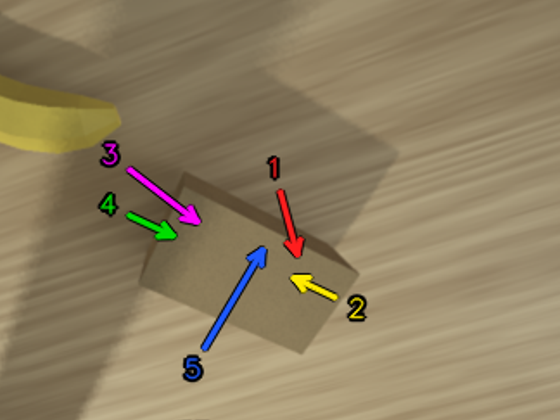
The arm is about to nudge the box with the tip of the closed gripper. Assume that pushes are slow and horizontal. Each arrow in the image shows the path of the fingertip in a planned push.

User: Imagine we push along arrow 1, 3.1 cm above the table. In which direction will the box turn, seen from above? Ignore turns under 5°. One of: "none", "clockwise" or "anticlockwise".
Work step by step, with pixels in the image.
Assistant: The push goes from [280, 191] to [297, 254].
In the image, it goes mostly down.
The center of mass is at [242, 262].
The push's line passes right of the center of mass.
Pushing down, right of the center of mass, turns it clockwise.
Answer: clockwise
